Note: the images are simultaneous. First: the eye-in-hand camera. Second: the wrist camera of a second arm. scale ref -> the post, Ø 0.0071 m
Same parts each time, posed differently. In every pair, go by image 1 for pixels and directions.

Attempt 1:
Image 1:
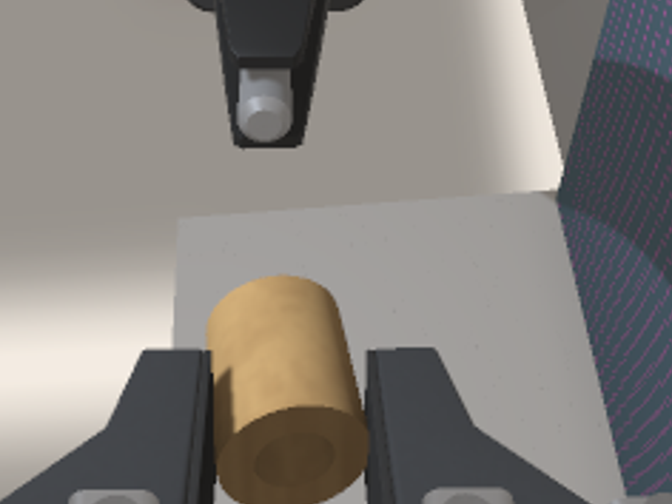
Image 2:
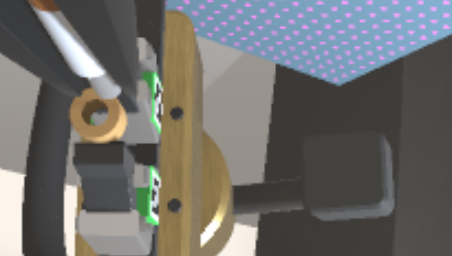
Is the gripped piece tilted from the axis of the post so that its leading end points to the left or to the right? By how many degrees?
Left, 8 degrees
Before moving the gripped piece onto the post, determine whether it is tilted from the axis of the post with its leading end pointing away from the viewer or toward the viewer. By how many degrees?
Toward, 3 degrees
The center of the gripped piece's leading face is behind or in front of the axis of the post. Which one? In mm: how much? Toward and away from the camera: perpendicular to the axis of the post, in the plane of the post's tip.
Behind, 8.6 mm
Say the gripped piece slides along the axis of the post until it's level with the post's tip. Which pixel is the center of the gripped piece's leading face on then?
(274, 179)

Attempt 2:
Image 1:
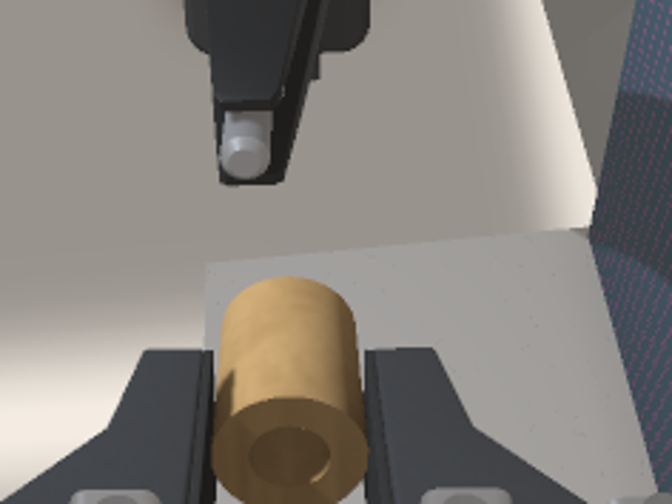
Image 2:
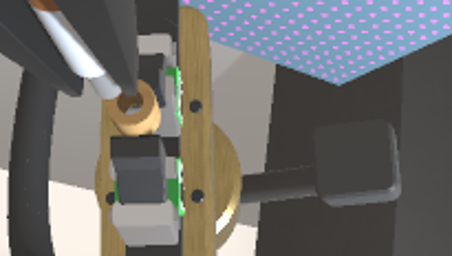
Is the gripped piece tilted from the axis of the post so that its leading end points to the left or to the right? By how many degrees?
Left, 1 degree
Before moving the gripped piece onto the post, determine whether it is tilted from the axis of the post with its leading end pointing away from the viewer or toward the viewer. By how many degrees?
Toward, 1 degree
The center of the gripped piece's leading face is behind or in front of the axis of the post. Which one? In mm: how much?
In front, 0.6 mm
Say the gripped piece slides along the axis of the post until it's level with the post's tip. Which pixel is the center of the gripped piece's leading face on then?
(290, 161)
